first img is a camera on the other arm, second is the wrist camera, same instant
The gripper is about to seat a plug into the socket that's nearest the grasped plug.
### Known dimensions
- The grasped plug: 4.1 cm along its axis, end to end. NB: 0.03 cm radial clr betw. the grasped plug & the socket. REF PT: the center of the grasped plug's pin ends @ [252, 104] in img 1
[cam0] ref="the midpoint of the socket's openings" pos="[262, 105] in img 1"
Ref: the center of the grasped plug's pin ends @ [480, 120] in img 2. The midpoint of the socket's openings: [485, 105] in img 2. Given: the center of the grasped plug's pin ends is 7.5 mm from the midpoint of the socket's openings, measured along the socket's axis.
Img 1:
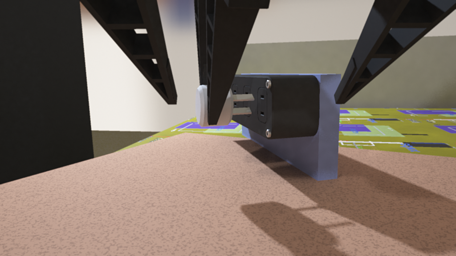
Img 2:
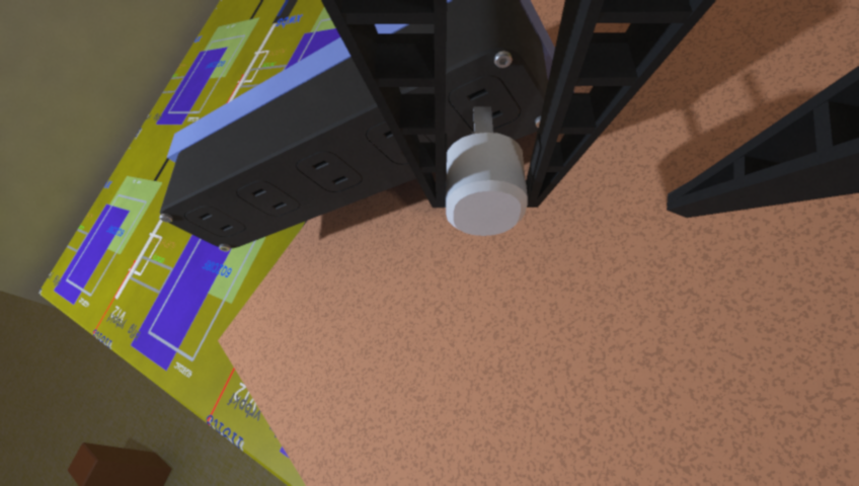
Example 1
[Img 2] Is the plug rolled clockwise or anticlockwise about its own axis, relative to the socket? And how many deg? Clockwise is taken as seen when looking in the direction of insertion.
clockwise, 31.6°
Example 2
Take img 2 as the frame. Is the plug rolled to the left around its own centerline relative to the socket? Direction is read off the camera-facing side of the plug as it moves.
no
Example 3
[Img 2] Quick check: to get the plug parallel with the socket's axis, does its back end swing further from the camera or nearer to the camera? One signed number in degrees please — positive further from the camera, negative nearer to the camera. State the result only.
0.0
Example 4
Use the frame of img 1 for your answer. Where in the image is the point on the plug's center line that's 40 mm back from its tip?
[199, 106]
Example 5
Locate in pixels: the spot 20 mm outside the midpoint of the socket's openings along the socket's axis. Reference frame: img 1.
[236, 106]
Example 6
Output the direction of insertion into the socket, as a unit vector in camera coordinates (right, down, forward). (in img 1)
[0.97, -0.06, 0.24]
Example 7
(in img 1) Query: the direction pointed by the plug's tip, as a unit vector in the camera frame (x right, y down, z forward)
[0.97, -0.06, 0.24]
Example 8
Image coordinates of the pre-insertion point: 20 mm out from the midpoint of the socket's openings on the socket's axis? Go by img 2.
[487, 146]
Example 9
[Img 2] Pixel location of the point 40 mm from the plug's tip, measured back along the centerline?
[486, 211]
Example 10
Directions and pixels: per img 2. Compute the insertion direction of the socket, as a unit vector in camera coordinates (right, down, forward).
[0.00, -0.86, 0.50]
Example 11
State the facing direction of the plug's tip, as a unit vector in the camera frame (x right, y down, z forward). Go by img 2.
[0.00, -0.86, 0.50]
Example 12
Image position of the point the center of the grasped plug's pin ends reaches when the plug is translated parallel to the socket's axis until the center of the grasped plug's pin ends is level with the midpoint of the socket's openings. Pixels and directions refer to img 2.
[480, 105]
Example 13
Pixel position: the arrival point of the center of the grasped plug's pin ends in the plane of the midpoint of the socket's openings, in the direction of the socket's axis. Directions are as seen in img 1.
[261, 103]
